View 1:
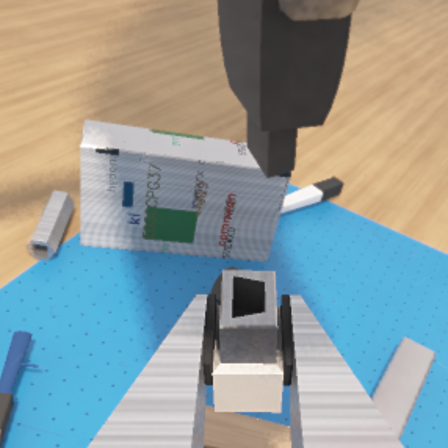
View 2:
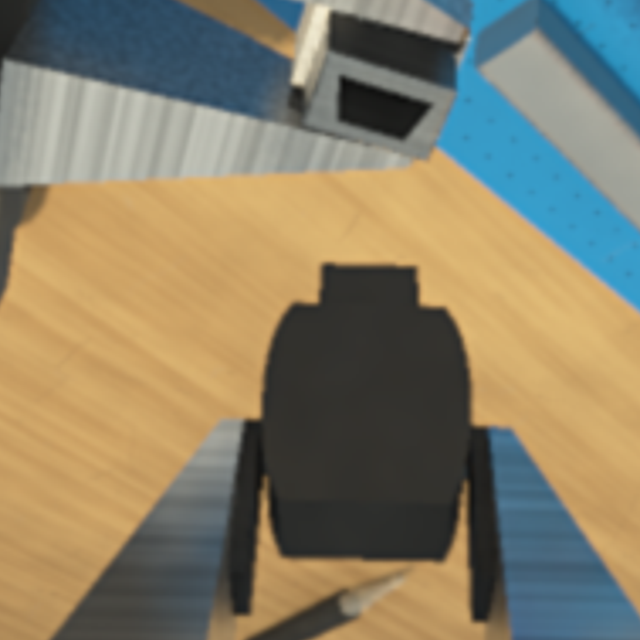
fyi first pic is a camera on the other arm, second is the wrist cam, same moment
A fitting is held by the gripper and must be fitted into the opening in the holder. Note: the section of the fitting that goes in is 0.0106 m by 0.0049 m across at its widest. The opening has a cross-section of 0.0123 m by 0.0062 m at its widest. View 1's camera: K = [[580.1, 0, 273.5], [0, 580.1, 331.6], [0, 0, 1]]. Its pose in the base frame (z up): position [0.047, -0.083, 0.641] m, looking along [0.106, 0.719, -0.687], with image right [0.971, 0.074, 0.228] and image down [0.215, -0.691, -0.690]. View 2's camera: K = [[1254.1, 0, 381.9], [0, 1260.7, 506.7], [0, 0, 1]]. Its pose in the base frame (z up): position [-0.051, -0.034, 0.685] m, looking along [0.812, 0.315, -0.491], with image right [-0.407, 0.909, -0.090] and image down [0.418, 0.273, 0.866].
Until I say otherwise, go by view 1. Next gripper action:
Turn the fitting 17° clockwise, as seen from its tail end. Move the fitting 3 mm to the left. Then push it straight in.
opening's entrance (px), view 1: (248, 296)
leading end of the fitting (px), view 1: (271, 161)
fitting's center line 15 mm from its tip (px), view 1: (276, 61)
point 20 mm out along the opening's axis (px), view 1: (249, 204)
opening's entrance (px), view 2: (378, 110)
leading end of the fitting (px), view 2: (369, 280)
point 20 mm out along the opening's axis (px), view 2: (376, 213)
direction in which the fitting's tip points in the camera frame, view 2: [0.01, -0.78, 0.63]
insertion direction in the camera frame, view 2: [0.01, -0.77, 0.64]
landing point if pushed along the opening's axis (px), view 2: (373, 134)
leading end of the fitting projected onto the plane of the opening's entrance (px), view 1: (266, 295)
